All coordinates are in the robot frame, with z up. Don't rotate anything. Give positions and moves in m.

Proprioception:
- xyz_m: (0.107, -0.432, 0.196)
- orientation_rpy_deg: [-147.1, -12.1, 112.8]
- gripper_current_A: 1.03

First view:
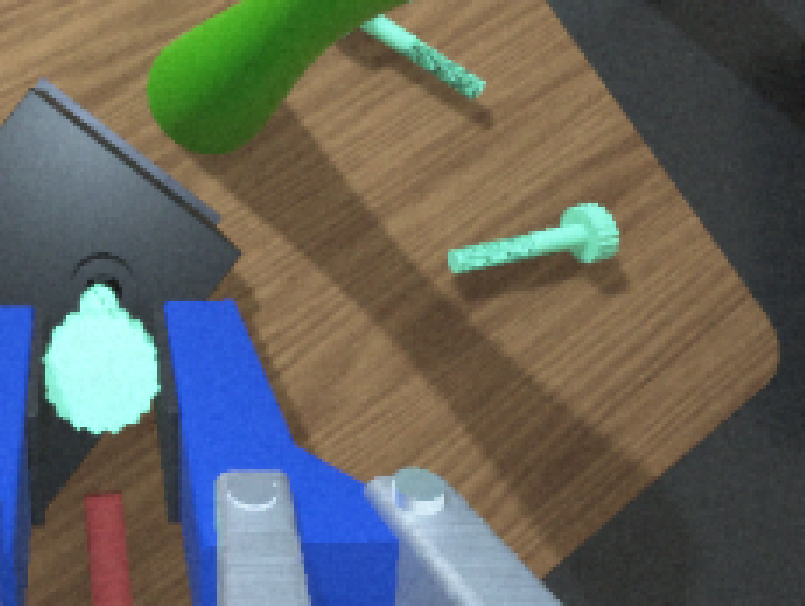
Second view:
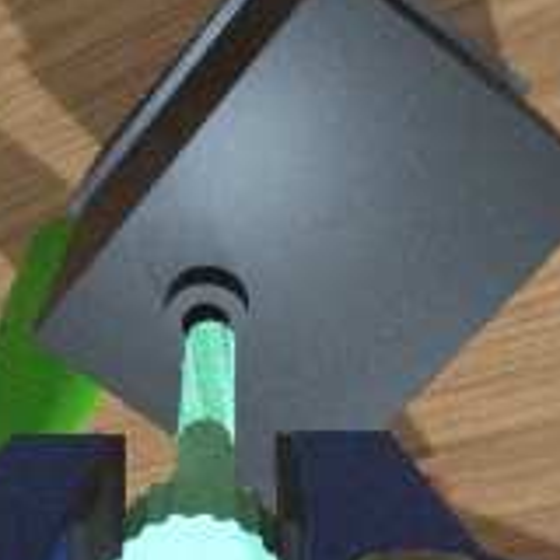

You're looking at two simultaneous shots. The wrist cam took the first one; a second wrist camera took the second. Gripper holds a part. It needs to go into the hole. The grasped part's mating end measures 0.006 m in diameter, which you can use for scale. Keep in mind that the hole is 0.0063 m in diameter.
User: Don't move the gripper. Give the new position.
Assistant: (0.107, -0.432, 0.196)
